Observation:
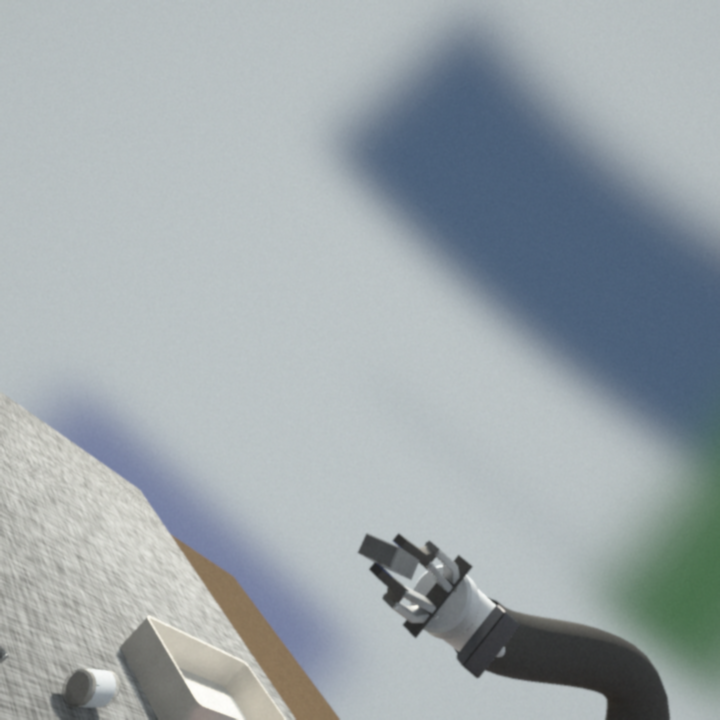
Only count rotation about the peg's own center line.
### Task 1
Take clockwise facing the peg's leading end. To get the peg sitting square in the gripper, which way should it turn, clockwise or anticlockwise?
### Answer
clockwise
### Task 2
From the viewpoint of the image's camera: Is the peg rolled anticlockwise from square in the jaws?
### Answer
yes
